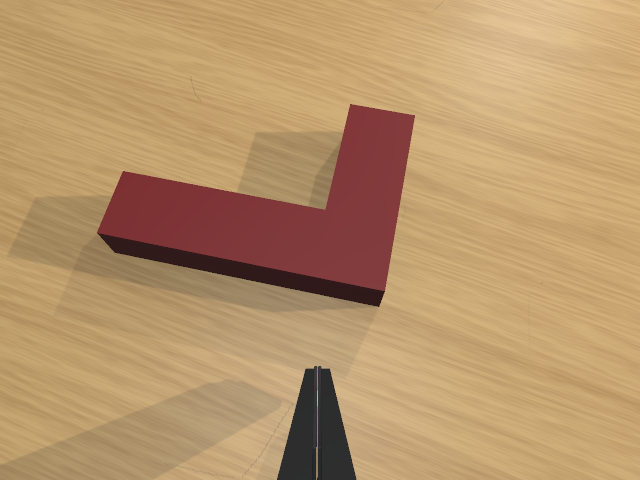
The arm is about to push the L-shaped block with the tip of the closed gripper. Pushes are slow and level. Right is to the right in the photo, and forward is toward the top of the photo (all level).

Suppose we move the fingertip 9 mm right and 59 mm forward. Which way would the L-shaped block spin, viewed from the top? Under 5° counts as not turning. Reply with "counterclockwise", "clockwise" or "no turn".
counterclockwise
